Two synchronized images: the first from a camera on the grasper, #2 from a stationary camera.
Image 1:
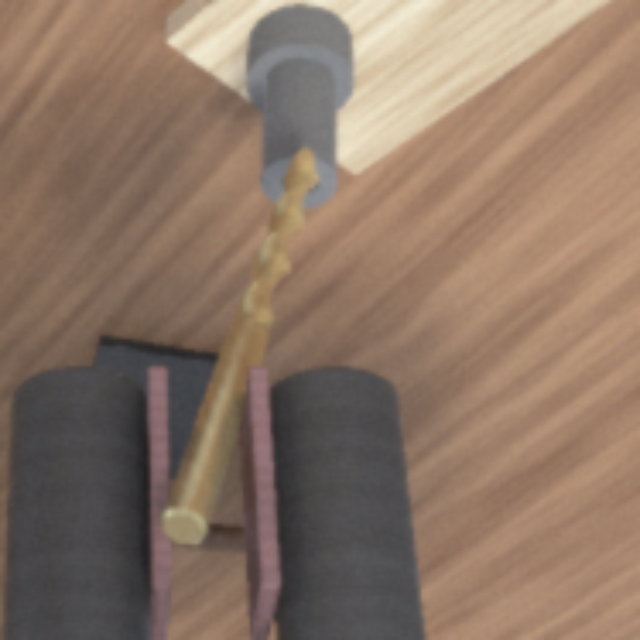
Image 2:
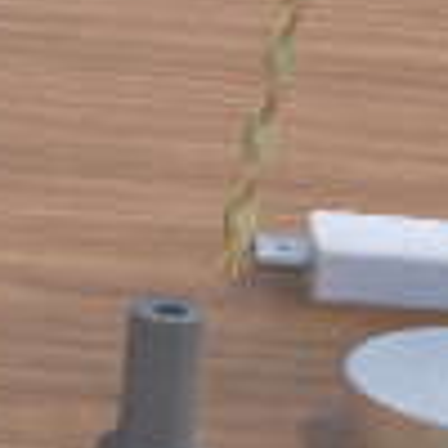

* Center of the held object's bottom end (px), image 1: [307, 162]
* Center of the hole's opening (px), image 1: [299, 183]
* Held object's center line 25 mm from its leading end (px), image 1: [264, 288]
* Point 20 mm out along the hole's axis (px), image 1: [298, 327]
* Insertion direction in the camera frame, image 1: [0.08, -0.74, 0.66]
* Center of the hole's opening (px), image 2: [168, 309]
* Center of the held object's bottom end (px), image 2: [226, 276]
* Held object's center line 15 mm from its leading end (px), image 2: [260, 138]
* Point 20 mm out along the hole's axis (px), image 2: [186, 129]
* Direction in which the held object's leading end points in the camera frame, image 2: [-0.24, 0.97, 0.06]
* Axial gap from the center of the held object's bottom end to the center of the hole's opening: 3.2 mm
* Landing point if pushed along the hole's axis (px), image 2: [222, 304]
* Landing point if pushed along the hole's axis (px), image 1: [307, 140]
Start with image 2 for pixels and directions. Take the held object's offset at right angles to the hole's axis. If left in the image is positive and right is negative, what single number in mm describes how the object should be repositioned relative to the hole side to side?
+5.7 mm
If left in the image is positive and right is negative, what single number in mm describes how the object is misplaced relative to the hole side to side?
-5.7 mm
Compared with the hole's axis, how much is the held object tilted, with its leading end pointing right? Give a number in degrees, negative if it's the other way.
-8
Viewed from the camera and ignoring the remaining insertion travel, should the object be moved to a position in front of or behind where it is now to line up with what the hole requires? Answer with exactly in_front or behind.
in_front
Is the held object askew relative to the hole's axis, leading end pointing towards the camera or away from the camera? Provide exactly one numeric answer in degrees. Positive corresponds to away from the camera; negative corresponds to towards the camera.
-18
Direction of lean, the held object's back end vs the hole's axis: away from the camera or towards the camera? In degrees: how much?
18° away
